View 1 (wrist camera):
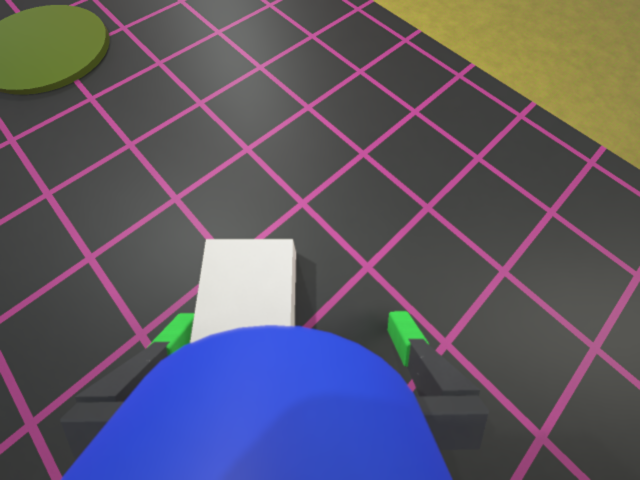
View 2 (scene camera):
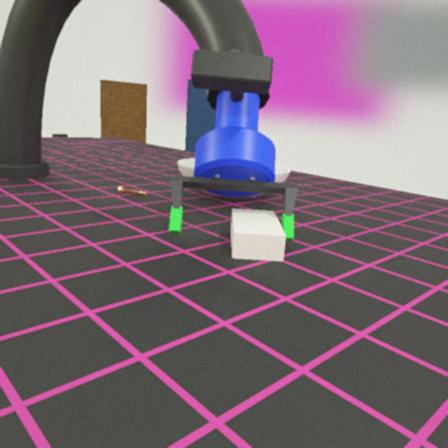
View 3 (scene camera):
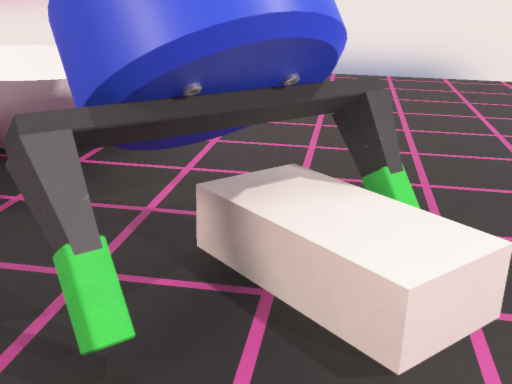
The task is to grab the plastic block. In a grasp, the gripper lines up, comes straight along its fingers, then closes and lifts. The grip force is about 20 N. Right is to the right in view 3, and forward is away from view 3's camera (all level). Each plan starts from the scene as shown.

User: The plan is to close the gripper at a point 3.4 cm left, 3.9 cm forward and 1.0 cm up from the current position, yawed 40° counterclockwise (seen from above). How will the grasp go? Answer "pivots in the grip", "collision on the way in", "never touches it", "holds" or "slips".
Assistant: never touches it

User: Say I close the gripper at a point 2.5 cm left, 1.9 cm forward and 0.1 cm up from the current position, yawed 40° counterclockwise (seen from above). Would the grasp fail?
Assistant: Yes.

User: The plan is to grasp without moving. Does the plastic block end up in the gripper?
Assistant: Yes

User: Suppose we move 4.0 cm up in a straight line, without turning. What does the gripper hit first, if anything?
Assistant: Nothing

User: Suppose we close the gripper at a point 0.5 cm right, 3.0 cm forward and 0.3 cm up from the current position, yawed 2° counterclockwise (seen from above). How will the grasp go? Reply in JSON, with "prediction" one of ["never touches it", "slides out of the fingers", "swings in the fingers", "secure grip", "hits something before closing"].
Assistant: {"prediction": "secure grip"}

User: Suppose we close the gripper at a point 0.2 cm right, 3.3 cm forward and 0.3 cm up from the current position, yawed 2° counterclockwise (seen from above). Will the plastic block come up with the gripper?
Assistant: Yes

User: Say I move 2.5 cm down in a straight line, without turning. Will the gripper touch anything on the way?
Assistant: Yes

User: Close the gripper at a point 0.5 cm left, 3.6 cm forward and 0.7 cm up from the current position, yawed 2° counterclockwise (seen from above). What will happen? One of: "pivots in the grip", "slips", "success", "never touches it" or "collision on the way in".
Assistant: success

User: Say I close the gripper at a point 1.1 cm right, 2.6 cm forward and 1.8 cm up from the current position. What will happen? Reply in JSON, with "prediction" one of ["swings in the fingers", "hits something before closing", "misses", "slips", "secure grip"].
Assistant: {"prediction": "slips"}

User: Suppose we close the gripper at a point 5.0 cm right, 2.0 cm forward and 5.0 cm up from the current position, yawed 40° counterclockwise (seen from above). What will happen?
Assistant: The fingers miss it, and close on air.
